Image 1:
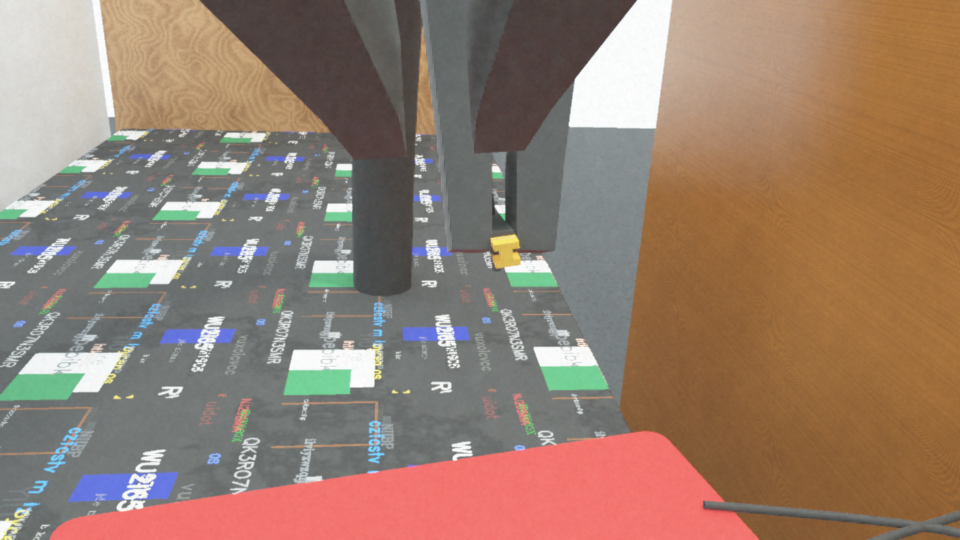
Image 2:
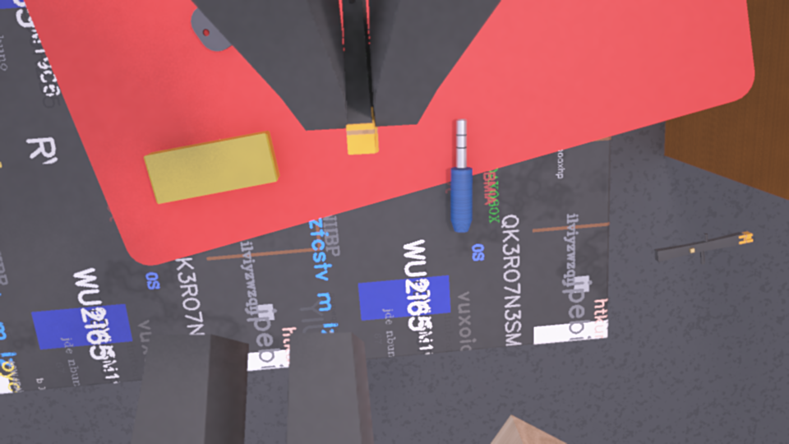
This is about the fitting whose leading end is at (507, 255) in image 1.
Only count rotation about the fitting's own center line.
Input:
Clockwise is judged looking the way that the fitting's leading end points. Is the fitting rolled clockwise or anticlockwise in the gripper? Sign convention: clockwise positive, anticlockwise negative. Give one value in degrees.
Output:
9
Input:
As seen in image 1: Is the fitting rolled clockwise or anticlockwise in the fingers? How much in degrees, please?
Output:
9° anticlockwise
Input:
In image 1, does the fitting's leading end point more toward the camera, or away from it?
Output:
Toward
